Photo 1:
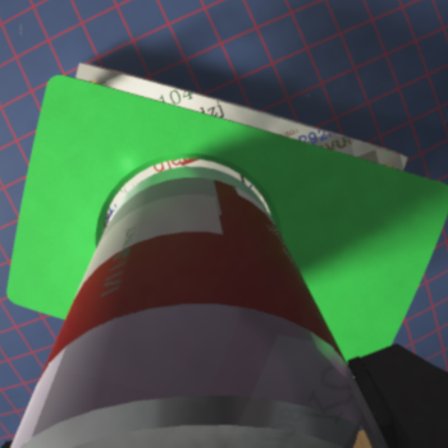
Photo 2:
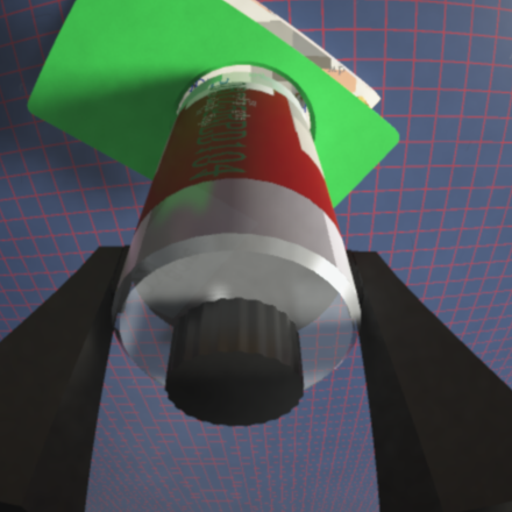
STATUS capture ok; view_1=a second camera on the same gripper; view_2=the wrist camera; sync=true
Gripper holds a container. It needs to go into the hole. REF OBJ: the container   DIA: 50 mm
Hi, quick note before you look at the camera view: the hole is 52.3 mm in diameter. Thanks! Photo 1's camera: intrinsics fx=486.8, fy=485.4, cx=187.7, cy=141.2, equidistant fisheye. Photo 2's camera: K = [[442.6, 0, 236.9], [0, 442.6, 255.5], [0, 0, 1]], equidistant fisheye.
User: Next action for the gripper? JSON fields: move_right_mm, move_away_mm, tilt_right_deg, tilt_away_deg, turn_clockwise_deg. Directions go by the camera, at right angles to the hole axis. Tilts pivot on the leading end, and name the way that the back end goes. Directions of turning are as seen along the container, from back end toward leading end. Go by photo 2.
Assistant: {"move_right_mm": 0.7, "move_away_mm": 0.0, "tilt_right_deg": 0, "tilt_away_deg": 0, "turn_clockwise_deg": 0}

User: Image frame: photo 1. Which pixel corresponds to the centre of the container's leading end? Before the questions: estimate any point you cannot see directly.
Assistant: x=190, y=246

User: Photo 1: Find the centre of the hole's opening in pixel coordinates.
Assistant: x=188, y=245

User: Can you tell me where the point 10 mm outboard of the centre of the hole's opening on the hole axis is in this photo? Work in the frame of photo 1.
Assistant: x=188, y=258

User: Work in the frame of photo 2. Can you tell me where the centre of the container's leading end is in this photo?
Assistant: x=240, y=133

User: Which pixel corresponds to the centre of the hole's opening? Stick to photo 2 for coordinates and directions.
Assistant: x=242, y=131

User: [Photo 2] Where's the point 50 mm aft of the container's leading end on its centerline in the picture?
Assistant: x=239, y=203

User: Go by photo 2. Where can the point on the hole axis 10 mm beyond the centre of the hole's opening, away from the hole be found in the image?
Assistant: x=242, y=142

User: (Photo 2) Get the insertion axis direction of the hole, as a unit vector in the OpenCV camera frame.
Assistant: [0.01, -0.64, 0.77]

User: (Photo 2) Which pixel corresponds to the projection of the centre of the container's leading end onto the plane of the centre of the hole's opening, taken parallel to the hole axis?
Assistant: x=240, y=131

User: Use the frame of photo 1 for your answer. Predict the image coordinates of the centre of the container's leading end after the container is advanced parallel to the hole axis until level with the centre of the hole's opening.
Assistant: x=190, y=244

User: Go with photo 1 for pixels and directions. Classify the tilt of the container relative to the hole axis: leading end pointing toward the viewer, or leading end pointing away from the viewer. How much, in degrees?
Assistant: 0°
